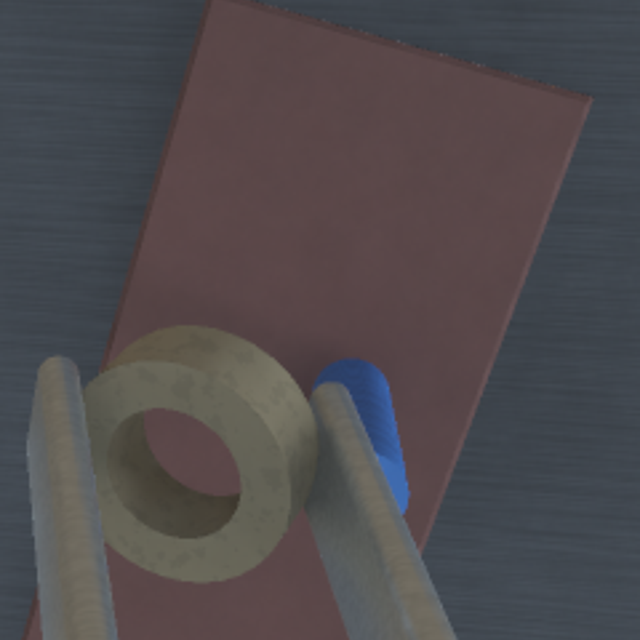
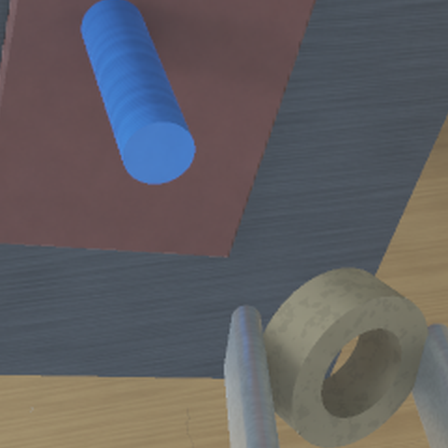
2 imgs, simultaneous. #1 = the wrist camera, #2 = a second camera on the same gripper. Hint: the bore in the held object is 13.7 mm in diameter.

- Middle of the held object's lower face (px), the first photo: (207, 433)
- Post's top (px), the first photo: (362, 494)
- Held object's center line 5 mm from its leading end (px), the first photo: (188, 456)
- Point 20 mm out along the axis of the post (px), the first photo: (370, 565)
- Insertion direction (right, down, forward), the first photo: [0.14, -0.29, 0.95]
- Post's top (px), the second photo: (159, 153)
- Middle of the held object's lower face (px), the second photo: (322, 342)
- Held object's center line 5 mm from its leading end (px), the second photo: (344, 360)
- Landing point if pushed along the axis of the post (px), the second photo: (268, 225)
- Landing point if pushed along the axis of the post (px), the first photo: (219, 356)

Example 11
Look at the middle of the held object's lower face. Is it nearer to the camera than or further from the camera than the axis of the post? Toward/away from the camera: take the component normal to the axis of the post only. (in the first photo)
Nearer

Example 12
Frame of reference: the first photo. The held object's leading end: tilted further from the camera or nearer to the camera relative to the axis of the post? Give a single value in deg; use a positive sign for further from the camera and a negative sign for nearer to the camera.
-8

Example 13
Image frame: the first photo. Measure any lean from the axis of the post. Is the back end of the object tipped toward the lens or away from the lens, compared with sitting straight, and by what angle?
Away from the lens, 8°

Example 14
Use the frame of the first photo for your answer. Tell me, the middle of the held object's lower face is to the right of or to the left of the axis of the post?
Left

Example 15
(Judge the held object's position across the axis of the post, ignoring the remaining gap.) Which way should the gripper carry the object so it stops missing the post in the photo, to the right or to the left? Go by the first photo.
It should carry it to the right.

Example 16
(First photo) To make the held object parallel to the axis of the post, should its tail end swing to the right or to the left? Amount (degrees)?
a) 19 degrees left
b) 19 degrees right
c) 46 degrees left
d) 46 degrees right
b

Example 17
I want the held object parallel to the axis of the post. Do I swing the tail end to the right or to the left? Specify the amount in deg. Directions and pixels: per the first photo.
Right, 19 degrees
